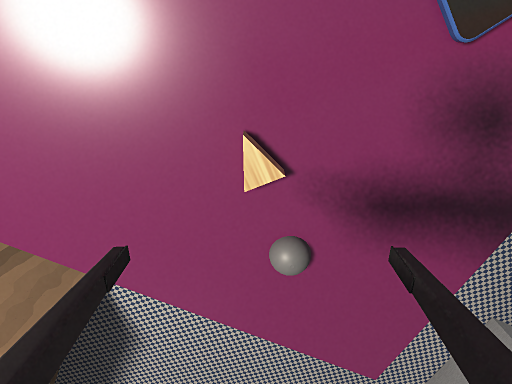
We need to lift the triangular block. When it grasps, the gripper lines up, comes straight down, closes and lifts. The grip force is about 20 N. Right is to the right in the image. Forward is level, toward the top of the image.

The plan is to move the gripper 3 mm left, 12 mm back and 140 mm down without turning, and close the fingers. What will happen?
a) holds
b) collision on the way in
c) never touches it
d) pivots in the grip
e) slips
a

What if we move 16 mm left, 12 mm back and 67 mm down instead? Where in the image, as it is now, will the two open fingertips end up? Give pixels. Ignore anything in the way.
[149, 204] and [311, 204]

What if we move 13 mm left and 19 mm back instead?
[102, 295] and [346, 296]

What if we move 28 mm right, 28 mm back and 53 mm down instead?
[224, 242] and [394, 242]

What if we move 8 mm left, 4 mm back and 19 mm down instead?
[128, 236] and [350, 236]

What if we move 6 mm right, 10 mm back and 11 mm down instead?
[158, 259] and [389, 260]

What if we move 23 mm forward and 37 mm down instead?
[153, 160] and [365, 160]

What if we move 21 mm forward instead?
[119, 198] and [400, 198]
